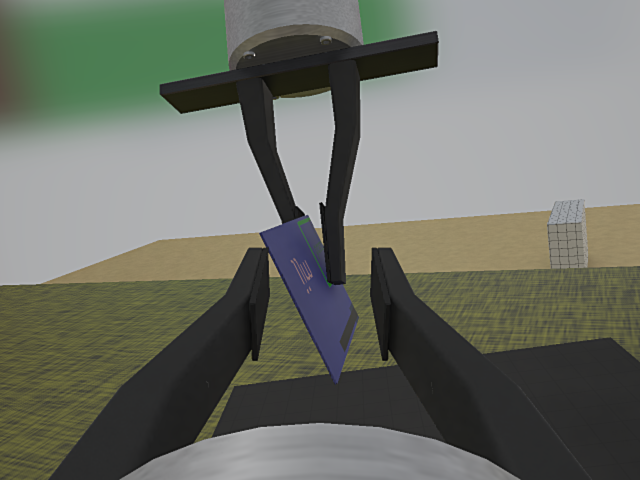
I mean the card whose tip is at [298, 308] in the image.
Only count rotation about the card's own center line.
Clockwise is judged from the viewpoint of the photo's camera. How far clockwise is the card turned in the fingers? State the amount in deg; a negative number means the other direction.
-18
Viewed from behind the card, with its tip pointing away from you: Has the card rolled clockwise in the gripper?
yes
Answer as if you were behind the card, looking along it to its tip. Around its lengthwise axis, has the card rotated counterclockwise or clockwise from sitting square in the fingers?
clockwise
